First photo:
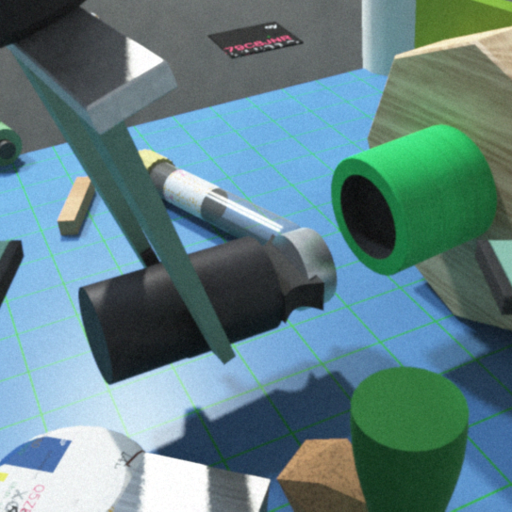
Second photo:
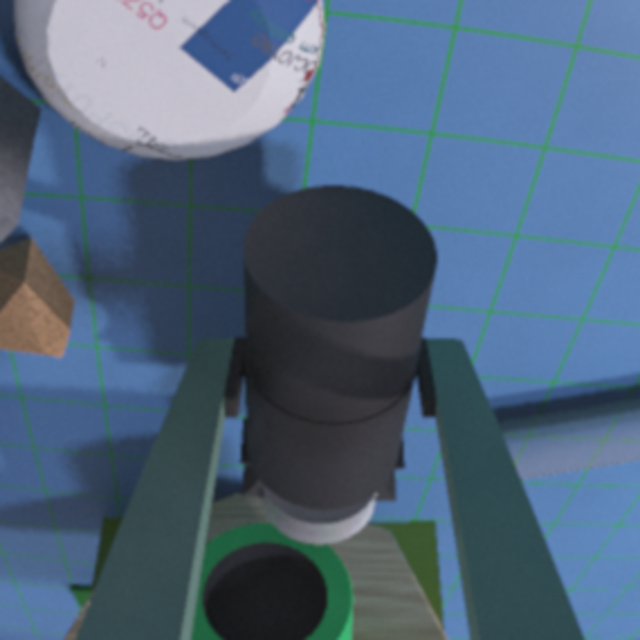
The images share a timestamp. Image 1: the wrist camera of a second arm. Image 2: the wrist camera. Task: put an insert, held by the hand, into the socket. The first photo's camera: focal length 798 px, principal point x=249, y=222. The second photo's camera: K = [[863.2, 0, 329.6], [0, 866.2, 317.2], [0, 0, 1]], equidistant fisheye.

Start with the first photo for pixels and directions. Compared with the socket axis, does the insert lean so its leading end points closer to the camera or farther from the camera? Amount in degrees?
closer, 1 deg

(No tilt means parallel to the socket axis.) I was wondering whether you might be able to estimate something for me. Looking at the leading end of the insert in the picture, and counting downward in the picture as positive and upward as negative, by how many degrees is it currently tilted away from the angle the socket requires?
+5°

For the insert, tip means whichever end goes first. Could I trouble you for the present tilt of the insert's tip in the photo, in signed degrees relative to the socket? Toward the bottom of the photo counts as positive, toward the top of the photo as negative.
+5°

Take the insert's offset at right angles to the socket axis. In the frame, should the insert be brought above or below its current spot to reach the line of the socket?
Above

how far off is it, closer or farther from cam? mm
farther, 23 mm

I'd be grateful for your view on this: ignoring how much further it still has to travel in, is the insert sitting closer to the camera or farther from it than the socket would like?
farther
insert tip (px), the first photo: x=317, y=264
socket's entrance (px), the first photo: x=366, y=217
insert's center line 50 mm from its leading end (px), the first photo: x=183, y=307
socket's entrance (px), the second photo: x=264, y=596
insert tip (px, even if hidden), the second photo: x=317, y=494
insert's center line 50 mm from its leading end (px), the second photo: x=330, y=362
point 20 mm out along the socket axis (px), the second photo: x=258, y=555
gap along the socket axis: 12 mm
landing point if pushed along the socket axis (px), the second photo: x=318, y=521
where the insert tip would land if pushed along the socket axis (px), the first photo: x=345, y=252

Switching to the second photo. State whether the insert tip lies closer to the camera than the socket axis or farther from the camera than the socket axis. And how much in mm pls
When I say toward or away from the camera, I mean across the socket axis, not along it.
farther, 20 mm

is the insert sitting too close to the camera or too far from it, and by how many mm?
too far from the camera, 20 mm

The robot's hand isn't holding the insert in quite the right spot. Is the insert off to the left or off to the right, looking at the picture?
It's off to the right.

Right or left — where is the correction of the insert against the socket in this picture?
Left
